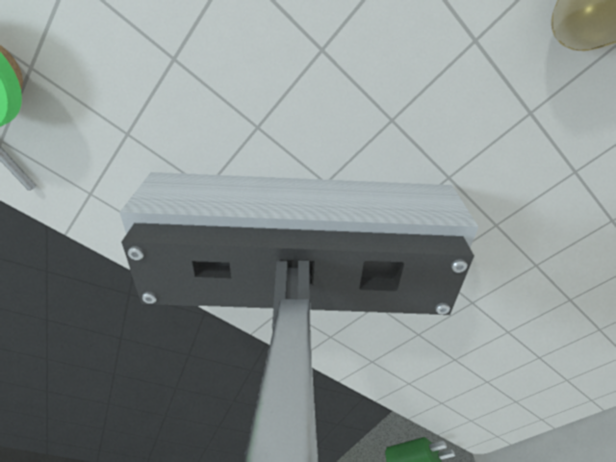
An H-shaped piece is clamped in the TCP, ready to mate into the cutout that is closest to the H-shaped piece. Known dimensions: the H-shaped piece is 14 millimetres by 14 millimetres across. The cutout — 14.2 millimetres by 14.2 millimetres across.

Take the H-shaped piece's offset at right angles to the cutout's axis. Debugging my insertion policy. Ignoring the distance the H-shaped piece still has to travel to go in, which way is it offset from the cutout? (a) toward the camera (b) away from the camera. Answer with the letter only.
a
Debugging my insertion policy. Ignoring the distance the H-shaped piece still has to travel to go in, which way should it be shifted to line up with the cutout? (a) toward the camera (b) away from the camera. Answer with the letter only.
b
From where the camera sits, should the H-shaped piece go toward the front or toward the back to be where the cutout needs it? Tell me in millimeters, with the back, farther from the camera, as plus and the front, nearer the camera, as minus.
+2.7 mm
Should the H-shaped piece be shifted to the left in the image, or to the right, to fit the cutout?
It should be shifted to the right.
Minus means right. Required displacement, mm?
-1.5 mm
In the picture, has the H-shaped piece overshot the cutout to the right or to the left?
It has overshot to the left.
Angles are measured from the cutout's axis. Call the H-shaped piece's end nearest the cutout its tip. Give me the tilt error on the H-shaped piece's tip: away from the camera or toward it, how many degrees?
Toward the camera, 5°
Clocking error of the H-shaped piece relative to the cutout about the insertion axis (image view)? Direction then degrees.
CCW 4 deg
